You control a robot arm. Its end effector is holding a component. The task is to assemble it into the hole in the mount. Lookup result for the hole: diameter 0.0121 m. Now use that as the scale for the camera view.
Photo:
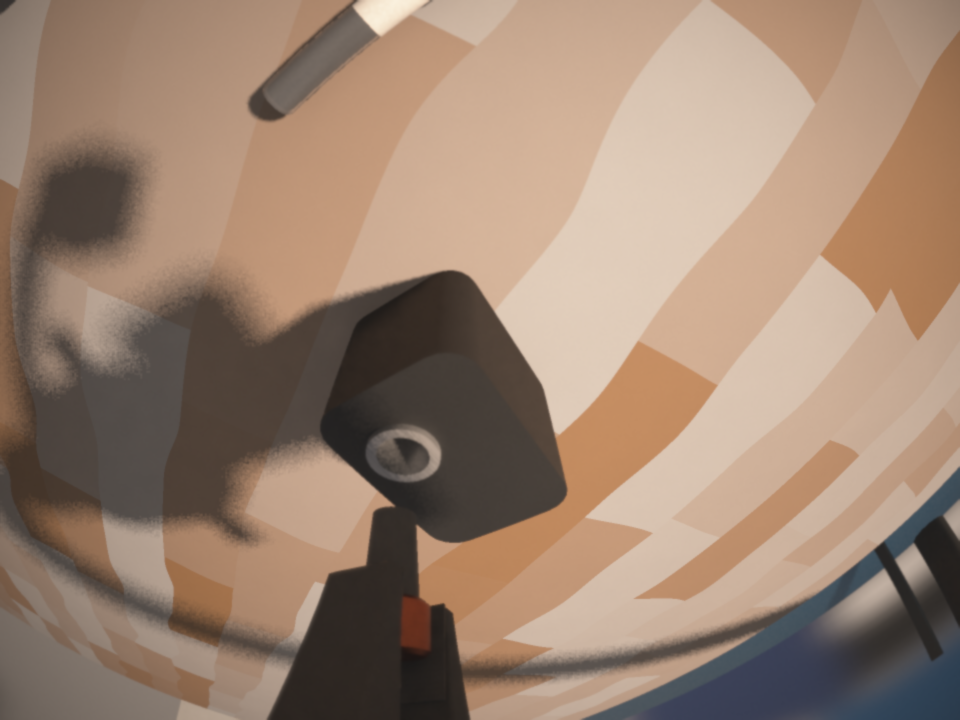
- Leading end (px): (394, 516)
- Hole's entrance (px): (402, 457)
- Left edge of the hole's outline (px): (376, 453)
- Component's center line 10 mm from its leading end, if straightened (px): (390, 553)
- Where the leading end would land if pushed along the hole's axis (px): (398, 482)
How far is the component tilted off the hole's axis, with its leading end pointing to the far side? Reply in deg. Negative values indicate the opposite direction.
-11
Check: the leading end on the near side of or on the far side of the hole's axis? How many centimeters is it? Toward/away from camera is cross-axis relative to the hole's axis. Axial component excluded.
0.88 cm to the far side
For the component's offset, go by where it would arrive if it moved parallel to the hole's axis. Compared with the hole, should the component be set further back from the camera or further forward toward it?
Further forward
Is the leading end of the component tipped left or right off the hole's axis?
Left
